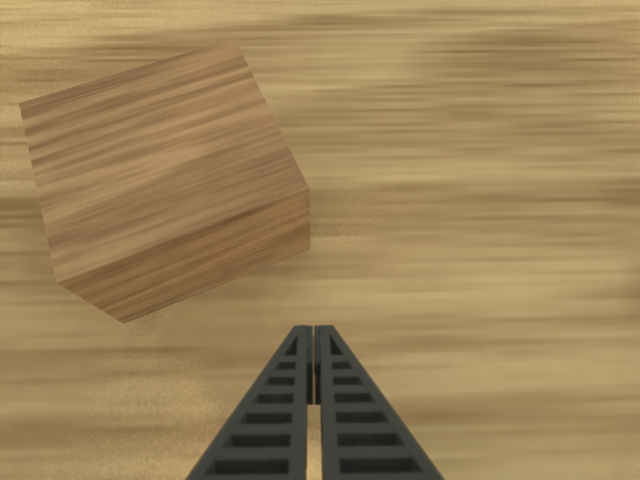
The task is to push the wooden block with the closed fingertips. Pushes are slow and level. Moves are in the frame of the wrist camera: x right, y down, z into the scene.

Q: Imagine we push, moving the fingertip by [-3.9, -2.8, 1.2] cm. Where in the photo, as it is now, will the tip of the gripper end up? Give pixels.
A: [169, 231]

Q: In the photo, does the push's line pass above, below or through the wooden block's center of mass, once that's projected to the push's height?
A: Below it

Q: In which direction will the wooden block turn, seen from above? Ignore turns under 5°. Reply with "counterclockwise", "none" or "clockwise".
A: clockwise
